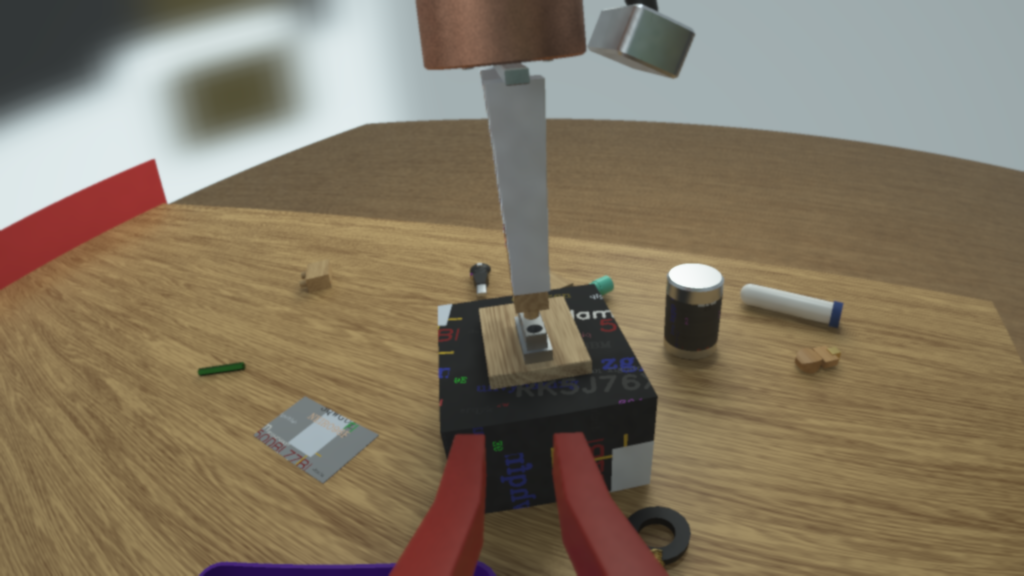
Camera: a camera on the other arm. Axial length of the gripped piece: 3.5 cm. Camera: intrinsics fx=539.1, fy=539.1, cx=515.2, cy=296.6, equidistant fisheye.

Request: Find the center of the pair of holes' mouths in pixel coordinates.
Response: [531, 317]

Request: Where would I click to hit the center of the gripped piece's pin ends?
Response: [529, 305]

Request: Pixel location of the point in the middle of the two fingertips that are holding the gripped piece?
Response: [525, 264]

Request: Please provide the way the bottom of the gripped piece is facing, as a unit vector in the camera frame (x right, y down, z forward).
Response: [0.09, 0.87, 0.48]

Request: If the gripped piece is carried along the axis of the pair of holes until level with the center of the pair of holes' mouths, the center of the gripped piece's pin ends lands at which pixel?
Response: [530, 319]

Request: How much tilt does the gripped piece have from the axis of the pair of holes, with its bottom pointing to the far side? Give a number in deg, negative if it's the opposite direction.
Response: 0

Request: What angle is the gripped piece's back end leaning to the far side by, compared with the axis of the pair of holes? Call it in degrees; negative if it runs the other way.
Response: 0

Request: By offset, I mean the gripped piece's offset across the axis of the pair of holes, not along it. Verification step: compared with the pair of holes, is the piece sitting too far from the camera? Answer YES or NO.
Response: NO

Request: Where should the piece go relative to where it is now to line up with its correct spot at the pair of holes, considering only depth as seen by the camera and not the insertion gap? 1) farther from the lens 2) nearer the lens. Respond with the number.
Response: 1

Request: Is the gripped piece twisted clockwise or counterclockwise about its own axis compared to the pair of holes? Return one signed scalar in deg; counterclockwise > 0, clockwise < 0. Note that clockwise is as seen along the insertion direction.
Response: -3

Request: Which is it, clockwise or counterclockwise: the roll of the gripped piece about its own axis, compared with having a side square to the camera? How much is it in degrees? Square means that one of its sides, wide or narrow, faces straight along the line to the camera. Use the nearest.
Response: 3° counterclockwise
